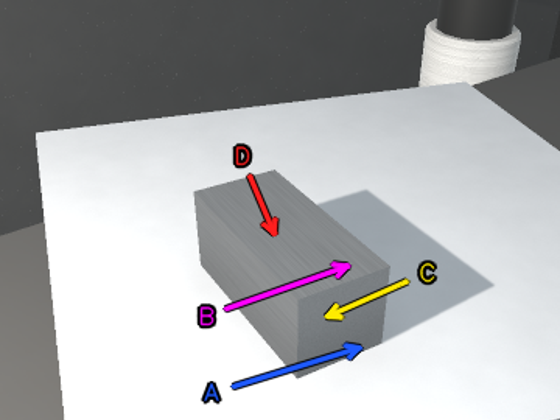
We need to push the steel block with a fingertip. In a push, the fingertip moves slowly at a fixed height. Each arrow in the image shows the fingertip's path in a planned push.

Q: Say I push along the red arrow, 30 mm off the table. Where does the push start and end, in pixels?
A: From (249, 176) to (274, 233)

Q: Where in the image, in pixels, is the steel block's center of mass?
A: (285, 265)

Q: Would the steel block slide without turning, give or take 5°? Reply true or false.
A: true
